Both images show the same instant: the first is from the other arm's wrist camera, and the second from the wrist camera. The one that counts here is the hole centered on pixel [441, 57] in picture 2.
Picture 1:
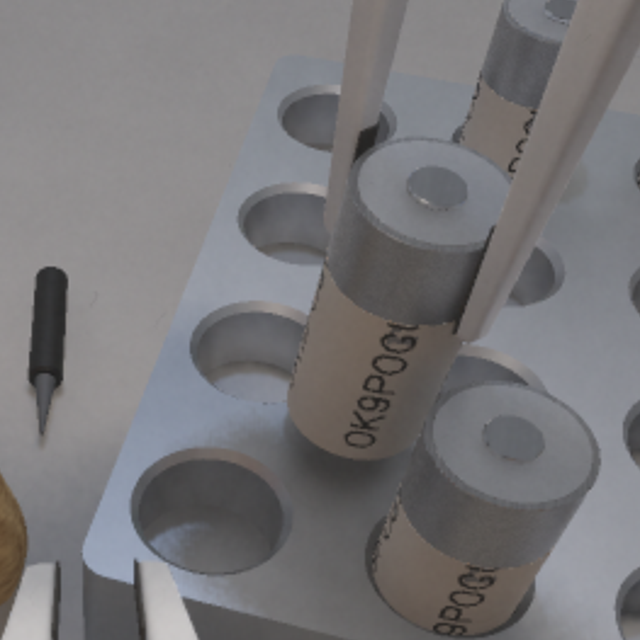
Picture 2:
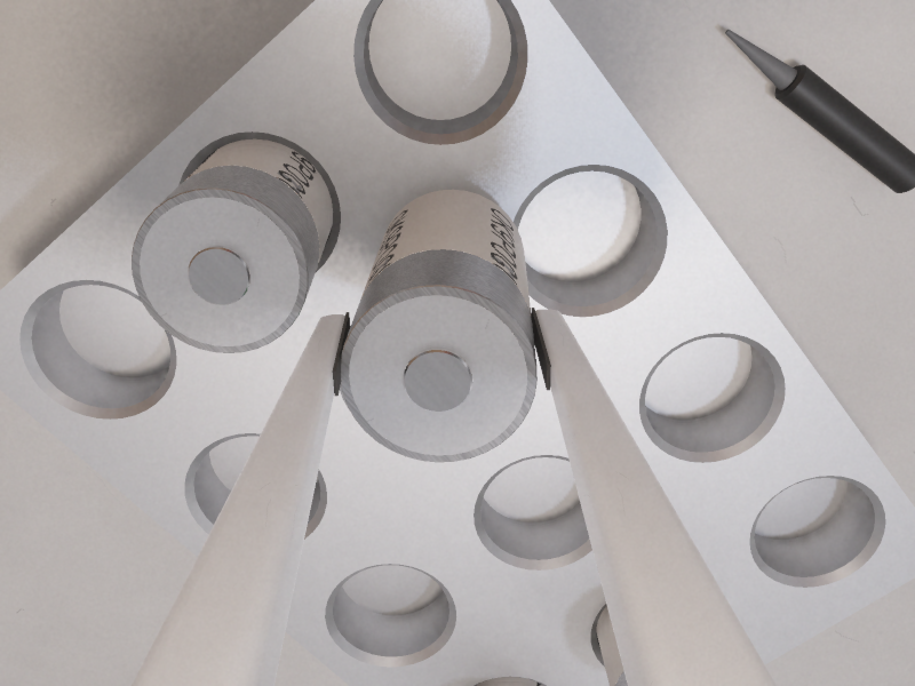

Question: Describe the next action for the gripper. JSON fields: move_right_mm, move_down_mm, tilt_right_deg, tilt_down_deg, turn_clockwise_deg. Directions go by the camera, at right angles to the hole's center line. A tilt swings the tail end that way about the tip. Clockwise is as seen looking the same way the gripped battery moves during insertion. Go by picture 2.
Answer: {"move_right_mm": -2.2, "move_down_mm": -43.7, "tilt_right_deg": 4, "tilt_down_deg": 0, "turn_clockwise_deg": 0}
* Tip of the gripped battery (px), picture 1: [355, 406]
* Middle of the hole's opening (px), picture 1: [211, 508]
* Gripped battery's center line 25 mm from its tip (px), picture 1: [383, 330]
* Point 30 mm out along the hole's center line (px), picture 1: [225, 418]
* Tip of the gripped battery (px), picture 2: [452, 259]
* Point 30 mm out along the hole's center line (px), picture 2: [442, 75]
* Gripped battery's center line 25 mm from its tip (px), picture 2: [447, 299]
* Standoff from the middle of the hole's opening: 6.7 mm
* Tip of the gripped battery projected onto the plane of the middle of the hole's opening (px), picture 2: [451, 250]
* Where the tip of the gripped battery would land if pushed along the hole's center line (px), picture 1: [349, 425]
